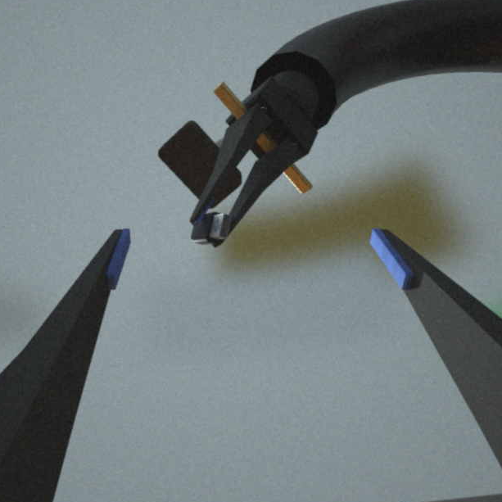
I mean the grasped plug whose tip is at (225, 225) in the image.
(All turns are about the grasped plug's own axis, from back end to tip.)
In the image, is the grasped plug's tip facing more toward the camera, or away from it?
Toward
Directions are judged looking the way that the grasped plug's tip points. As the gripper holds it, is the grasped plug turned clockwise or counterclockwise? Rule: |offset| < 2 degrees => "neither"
Clockwise
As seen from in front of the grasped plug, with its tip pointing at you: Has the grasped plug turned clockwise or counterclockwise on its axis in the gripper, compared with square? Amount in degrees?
Counterclockwise, 29 degrees
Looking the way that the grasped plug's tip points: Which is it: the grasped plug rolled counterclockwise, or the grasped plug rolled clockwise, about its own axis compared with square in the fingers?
Clockwise
